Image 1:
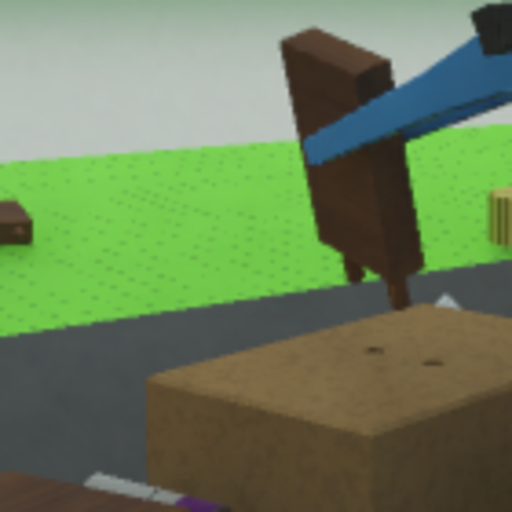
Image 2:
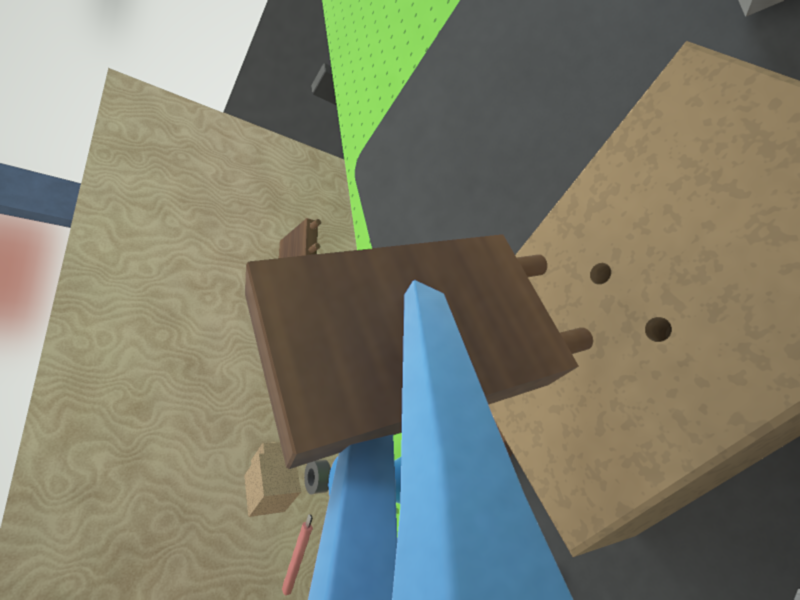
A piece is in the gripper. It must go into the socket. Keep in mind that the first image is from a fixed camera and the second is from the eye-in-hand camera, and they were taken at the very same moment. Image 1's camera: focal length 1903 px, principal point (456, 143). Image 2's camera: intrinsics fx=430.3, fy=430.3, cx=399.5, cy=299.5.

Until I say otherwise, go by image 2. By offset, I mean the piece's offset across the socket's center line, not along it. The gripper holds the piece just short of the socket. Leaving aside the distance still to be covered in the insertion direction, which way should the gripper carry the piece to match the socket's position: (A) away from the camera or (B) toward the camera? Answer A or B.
B
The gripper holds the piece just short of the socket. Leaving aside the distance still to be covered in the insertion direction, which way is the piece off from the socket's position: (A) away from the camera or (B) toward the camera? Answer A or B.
A
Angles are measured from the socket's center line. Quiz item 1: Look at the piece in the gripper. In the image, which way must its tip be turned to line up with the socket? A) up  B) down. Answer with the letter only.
B
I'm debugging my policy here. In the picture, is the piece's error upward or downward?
Downward
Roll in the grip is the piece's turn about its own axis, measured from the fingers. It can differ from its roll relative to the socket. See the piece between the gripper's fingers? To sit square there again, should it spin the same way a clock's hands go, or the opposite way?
It should spin the opposite way to a clock's hands, by 18°.
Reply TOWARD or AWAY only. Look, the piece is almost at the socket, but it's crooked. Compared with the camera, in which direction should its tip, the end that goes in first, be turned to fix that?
AWAY
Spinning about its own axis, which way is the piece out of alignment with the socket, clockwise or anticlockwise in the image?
It's out clockwise.
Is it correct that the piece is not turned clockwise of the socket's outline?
No
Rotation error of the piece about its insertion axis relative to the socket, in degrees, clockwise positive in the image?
+16
